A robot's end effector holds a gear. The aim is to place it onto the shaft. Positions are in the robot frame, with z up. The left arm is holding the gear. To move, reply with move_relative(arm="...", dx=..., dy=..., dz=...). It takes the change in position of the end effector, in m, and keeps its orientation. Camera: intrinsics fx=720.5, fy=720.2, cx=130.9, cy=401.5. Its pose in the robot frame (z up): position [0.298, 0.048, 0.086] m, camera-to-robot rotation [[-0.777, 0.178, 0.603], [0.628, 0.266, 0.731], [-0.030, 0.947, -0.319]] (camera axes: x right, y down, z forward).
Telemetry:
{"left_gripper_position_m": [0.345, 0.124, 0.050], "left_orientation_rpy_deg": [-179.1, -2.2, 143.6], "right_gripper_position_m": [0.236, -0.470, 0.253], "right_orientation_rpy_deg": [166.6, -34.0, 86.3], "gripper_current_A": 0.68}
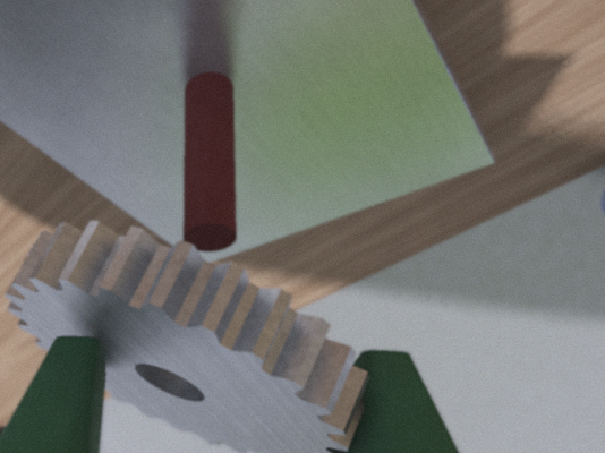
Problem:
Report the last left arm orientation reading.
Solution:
[-179.1, -2.2, 143.6]

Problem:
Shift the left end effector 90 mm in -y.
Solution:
move_relative(arm="left", dx=0.000, dy=-0.090, dz=0.000)
